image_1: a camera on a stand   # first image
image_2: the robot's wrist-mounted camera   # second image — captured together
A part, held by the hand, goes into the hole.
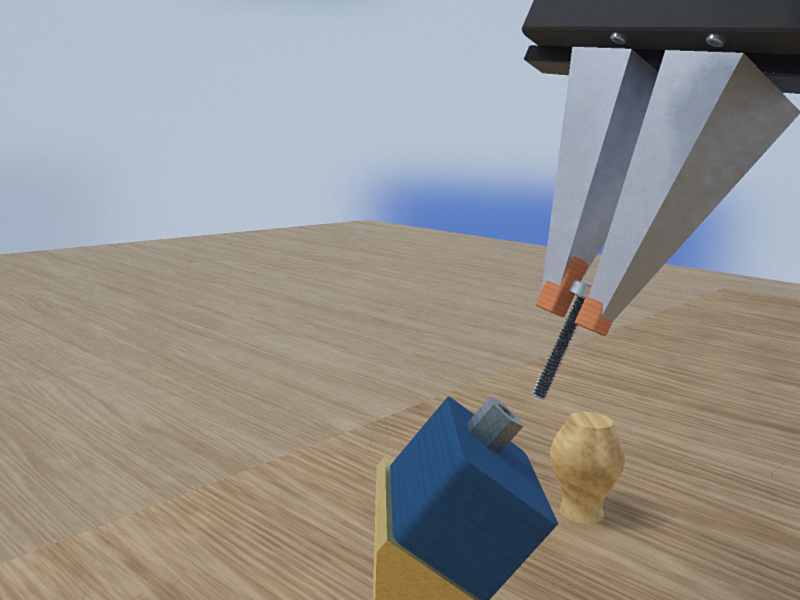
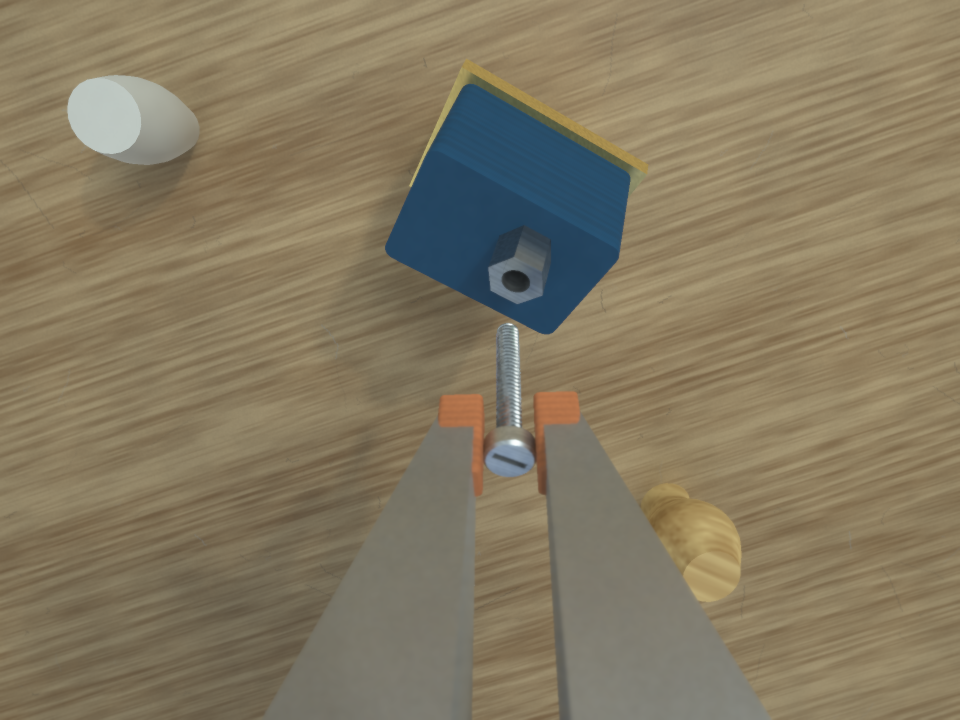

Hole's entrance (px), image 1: (506,411)
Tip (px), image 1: (538,396)
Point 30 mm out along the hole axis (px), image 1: (569,337)
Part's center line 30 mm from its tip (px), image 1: (577,309)
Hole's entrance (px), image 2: (515,281)
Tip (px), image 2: (507,331)
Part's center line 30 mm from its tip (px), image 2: (509,427)
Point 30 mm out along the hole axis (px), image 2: (484,383)
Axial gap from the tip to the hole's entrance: 9.1 mm
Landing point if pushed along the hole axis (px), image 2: (515,303)
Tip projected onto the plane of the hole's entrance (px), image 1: (519,418)

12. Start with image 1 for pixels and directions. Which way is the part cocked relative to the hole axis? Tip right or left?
Right

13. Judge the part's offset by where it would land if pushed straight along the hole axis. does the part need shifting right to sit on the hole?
no

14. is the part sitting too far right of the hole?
yes

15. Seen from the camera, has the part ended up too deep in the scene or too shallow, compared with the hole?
Too deep

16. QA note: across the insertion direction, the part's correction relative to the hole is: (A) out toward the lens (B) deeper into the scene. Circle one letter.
A

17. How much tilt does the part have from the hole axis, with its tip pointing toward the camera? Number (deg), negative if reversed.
1

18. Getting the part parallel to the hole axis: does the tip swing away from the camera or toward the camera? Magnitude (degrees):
Away, 1 degree

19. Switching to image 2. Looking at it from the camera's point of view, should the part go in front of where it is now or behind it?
front

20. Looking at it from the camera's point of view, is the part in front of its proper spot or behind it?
behind

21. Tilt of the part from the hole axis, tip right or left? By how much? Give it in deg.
Left, 10 degrees

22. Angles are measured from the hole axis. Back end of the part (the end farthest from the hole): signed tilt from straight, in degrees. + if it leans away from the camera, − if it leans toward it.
-12°

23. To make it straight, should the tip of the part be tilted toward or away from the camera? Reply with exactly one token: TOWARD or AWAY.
TOWARD
